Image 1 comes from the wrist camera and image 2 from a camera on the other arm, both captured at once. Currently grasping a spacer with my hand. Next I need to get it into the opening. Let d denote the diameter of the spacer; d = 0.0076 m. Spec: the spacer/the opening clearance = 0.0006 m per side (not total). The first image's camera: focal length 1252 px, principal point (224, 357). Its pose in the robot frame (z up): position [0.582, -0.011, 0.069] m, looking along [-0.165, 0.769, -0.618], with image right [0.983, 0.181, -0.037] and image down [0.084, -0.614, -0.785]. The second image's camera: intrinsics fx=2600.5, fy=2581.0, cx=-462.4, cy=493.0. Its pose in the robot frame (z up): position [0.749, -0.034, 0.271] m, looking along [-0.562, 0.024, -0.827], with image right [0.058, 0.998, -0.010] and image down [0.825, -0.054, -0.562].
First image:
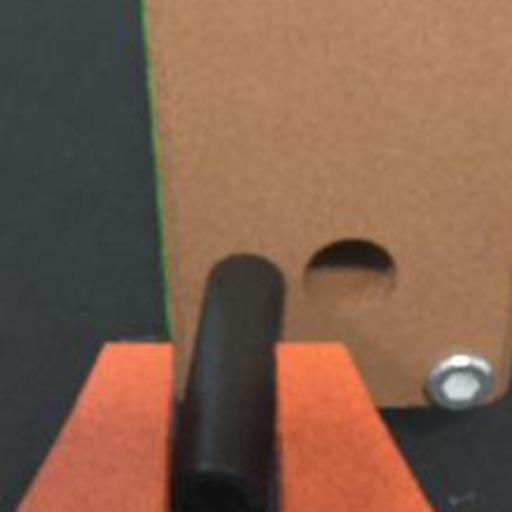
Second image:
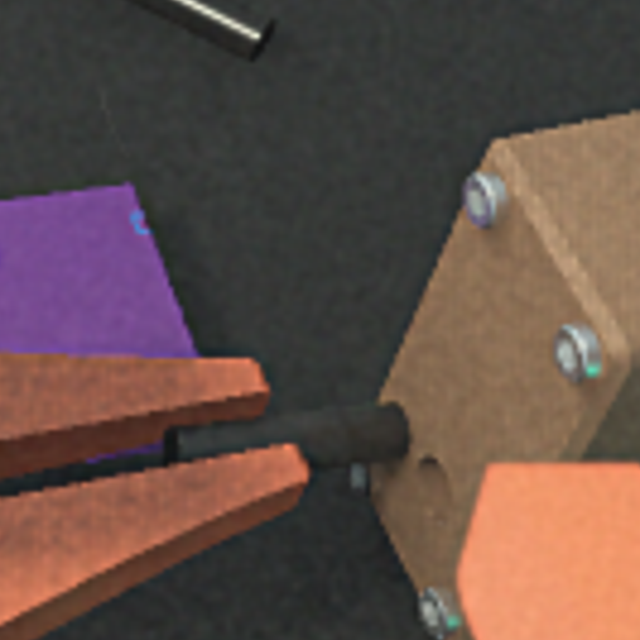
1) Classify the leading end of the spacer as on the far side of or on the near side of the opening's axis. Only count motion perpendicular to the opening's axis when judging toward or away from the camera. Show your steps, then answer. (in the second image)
The second image: tip at (396, 431), opening at (434, 489)
The first image: tip at (246, 288), opening at (350, 278)
Let g be the gap along the axis, d the offset away from the second image's camera, and s the offset downward in the second image
s ≈ -8.2 mm
In the second image it looks 2.7 mm out along the axis: 0.9 g + 0.44 d + 0.01 s = 2.7
In the first image it looks -9.7 mm across the axis (right is positive): -0.62 d + 0.79 s = -9.7
Solving: g = 0.6 mm, d = 5.2 mm
Answer: Far side
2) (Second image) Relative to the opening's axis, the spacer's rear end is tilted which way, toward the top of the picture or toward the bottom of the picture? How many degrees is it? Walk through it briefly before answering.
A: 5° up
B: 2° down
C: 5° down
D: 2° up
Tip at (396, 431)
20 mm back along its center line: (245, 448)
If it were straight, that would be at (248, 463)
The difference has a component of 15.4 px toward the top of the picture
At about 7.91 px/mm, that's 15.4 / 7.91 = 1.9 mm
Its rear end leans asin(1.9 / 20) = 5° that way, so its tip points toward the bottom of the picture
Answer: A
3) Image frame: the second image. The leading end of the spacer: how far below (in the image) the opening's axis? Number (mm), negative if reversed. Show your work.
Tip at (396, 431), opening at (434, 489)
Gap along the axis ≈ 0.5 mm
Pushed straight in, it lands at (400, 430)
Its miss has a component of 64.8 px toward the top of the picture
Scale that way ≈ 7.93 px/mm
Offset = 64.8 / 7.93 = 8.2 mm
Answer: -8.2
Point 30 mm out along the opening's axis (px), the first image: (382, 508)
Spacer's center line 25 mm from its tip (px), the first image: (221, 464)
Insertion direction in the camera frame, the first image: [0.00, -0.62, 0.79]
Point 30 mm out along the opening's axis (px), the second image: (207, 538)
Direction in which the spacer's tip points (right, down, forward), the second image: [0.99, -0.11, 0.11]
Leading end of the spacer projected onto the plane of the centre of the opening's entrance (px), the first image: (246, 285)
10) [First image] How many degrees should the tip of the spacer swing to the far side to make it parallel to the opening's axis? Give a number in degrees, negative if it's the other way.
-3
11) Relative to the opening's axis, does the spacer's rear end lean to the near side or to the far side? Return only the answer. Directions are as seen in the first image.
Near side
